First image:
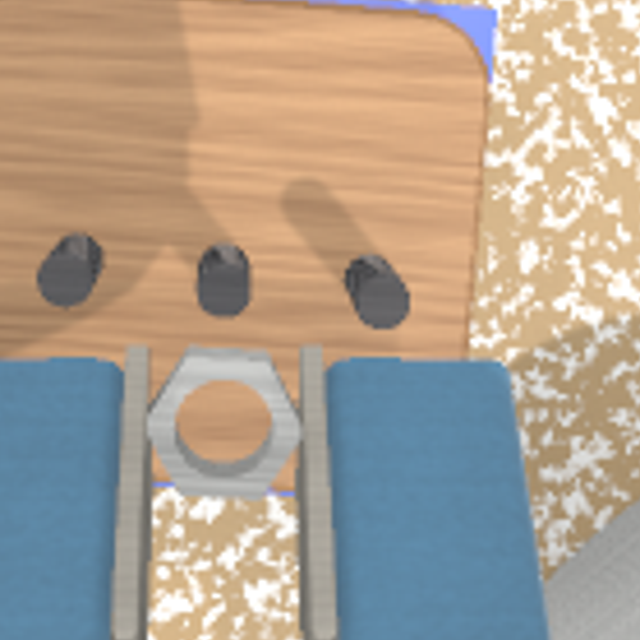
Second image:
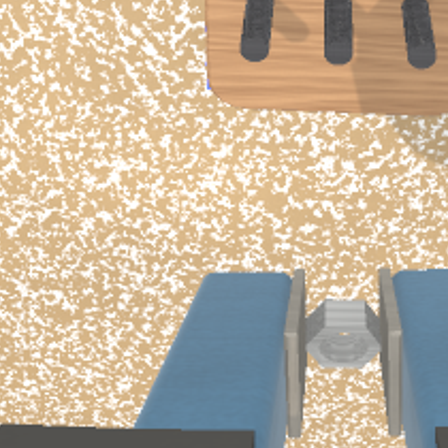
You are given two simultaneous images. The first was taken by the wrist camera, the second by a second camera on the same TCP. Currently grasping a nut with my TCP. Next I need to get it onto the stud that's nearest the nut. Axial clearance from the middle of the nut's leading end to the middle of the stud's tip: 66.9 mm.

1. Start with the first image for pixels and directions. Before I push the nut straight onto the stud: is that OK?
Yes. It's lined up and straight, so guide it straight on.
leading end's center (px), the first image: [223, 414]
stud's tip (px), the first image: [224, 291]
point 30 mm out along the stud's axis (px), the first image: [224, 334]
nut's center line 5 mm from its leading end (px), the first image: [223, 428]
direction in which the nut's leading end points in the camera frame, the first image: [0.00, -0.21, 0.98]
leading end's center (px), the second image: [343, 319]
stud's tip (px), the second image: [338, 53]
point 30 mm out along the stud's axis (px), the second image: [340, 152]
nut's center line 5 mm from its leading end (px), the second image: [343, 347]
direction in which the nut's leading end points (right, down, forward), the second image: [-0.03, -0.66, 0.75]
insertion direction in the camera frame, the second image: [-0.03, -0.66, 0.75]
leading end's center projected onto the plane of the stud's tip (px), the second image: [338, 53]
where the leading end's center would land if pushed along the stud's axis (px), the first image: [223, 292]
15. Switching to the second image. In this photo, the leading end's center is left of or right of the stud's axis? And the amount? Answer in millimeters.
0.0 mm
